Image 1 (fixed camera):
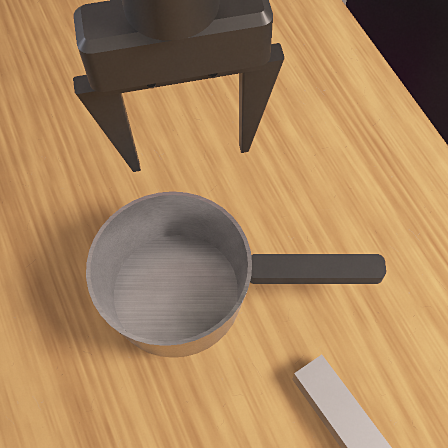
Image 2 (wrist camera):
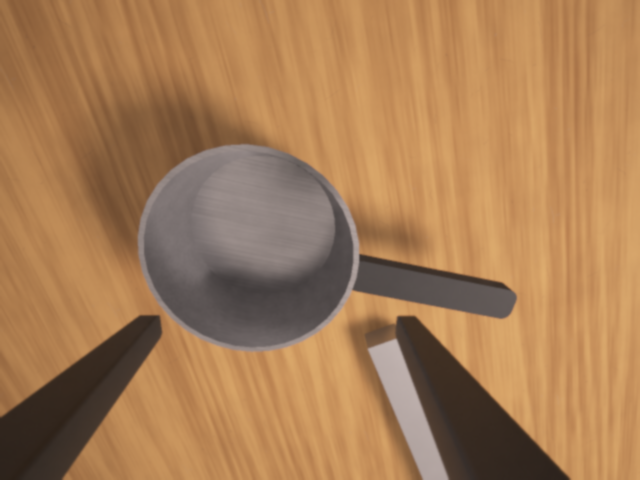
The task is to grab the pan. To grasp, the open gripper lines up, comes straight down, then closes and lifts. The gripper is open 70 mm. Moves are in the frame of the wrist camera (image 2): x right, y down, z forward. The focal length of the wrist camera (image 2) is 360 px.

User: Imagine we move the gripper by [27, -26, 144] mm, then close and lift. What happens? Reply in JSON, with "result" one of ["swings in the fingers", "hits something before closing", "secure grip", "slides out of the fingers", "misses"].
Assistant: {"result": "secure grip"}

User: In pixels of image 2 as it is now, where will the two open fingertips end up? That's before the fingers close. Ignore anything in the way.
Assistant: [290, 238] and [390, 238]
